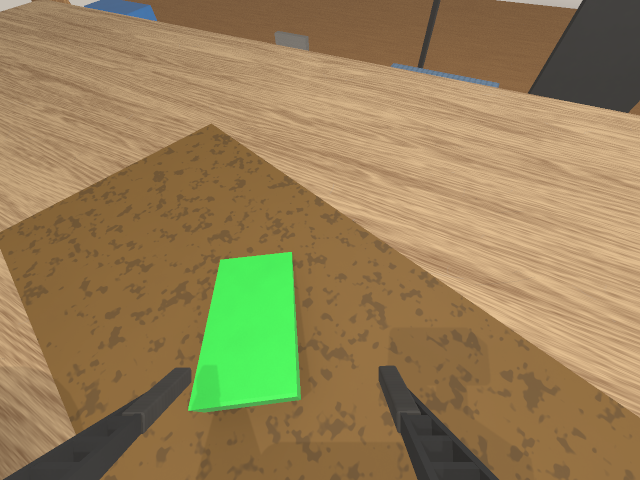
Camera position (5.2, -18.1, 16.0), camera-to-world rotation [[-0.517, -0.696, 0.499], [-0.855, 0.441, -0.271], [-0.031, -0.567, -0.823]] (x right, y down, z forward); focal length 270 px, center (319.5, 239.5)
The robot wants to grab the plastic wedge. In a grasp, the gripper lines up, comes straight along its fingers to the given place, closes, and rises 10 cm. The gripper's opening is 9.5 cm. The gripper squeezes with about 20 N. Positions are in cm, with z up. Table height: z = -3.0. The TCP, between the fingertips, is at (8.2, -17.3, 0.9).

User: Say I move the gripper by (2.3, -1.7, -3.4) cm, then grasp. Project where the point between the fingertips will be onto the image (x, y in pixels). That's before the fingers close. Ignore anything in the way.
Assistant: (297, 335)

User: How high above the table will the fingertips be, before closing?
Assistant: 0.5 cm

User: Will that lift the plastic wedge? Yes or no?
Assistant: No

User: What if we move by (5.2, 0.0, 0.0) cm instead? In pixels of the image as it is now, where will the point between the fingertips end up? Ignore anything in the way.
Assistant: (245, 293)

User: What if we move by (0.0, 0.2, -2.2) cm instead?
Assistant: (285, 382)

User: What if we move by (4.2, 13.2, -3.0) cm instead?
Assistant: (42, 450)

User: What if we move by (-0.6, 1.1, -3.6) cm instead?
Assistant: (281, 404)

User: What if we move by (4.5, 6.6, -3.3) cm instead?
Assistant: (164, 375)

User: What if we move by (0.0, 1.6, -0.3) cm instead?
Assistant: (256, 393)

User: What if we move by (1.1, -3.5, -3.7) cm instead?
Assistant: (330, 337)

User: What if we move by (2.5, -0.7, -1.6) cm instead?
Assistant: (279, 333)
